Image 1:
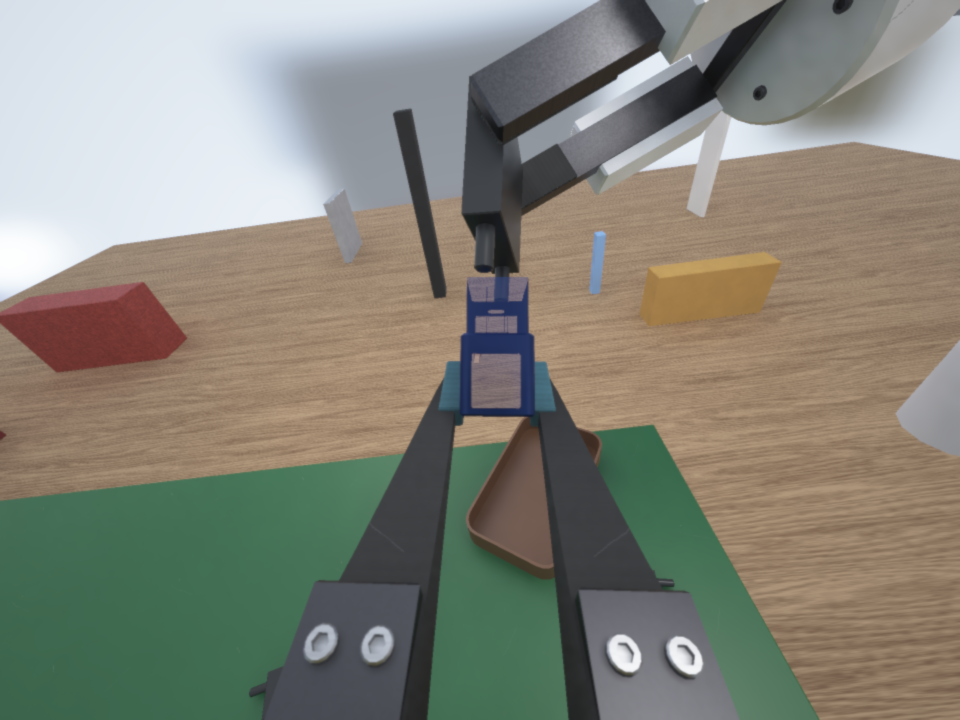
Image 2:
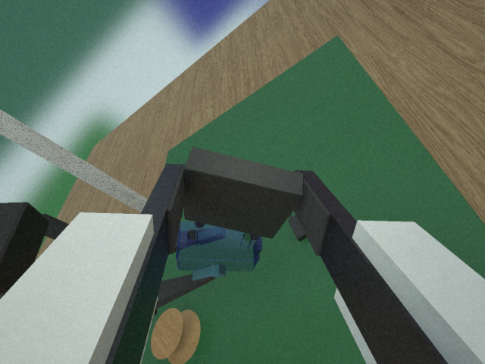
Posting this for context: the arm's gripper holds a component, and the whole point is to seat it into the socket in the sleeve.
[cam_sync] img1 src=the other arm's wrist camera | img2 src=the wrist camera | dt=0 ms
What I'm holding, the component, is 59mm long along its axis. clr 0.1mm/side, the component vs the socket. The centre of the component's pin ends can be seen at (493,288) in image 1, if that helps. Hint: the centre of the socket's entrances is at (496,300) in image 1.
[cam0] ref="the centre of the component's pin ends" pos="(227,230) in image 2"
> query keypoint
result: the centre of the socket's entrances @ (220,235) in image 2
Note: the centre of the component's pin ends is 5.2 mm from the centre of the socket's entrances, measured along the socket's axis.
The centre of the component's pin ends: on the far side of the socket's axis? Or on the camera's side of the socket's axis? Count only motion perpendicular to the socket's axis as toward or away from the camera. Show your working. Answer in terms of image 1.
Image 1: leading end at (493,288), socket at (496,300)
Image 2: leading end at (227,230), socket at (220,235)
Let g be the gap along the axis, d the offset away from image 1's camera, and s the offset to the right in image 1
s ≈ -1.1 mm
In image 1 it looks 4.3 mm out along the axis: 0.97 g - 0.25 d = 4.3
In image 2 it looks 3.1 mm across the axis (right is positive): 0.99 d + 0.15 s = 3.1
Solving: g = 5.3 mm, d = 3.3 mm
Answer: Far side

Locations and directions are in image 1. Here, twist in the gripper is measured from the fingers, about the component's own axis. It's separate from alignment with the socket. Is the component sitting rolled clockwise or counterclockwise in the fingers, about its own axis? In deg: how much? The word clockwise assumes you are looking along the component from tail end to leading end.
11° clockwise

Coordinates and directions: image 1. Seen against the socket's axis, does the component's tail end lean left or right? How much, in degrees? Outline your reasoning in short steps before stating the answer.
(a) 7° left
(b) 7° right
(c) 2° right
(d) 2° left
Leading end at (493,288)
50 mm back along its center line: (499,153)
If it were straight, that would be at (494,149)
The difference has a component of 5.5 px right
At about 2.81 px/mm, that's 5.5 / 2.81 = 2.0 mm
Its tail end leans asin(2.0 / 50) = 2° that way, so its leading end points left
Answer: c

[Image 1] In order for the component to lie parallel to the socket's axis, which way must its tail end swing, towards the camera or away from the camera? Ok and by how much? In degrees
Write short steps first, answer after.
Leading end at (493,288)
50 mm back along its center line: (499,153)
If it were straight, that would be at (494,149)
The difference has a component of 3.3 px away from the camera
At about 1.89 px/mm, that's 3.3 / 1.89 = 1.7 mm
Its tail end leans asin(1.7 / 50) = 2° that way, so its leading end points towards the camera
Answer: 2° towards

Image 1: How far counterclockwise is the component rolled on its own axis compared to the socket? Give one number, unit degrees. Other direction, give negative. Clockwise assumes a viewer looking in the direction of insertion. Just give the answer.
-10

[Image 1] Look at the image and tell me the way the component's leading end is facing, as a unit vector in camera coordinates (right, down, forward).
[-0.05, 0.99, -0.12]

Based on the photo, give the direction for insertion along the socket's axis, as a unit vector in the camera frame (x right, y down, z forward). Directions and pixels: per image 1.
[-0.01, 1.00, -0.09]

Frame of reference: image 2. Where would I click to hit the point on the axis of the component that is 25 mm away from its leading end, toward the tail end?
(233,210)

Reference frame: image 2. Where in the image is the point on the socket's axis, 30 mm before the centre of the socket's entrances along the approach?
(225,210)

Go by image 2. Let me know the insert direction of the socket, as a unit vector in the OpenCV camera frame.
[-0.15, 0.57, 0.81]

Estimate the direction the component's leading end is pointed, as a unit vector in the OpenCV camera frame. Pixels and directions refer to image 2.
[-0.18, 0.54, 0.82]

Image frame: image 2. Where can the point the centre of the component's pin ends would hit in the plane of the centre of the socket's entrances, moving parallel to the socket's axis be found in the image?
(226,233)

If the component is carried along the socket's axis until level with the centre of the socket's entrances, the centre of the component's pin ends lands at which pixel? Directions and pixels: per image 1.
(493,303)
